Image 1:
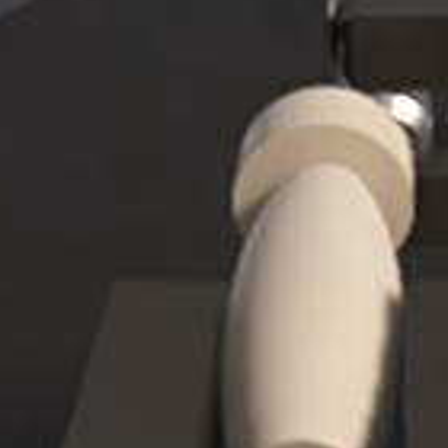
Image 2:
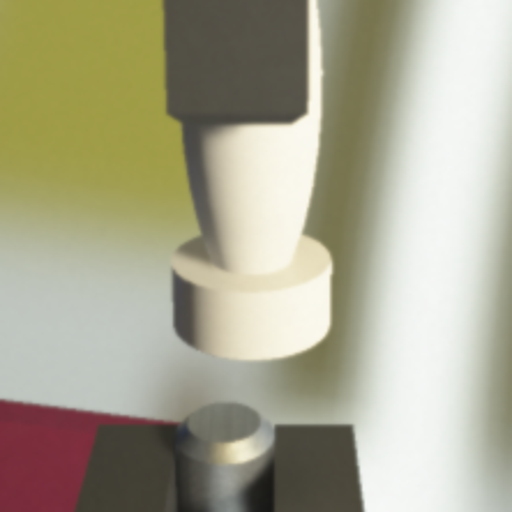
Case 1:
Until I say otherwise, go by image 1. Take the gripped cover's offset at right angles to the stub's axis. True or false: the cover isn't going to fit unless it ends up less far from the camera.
False
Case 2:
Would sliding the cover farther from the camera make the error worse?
No
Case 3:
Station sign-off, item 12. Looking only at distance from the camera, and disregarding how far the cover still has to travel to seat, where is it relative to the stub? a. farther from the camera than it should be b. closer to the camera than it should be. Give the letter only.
b
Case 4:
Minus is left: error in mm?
-8.0 mm
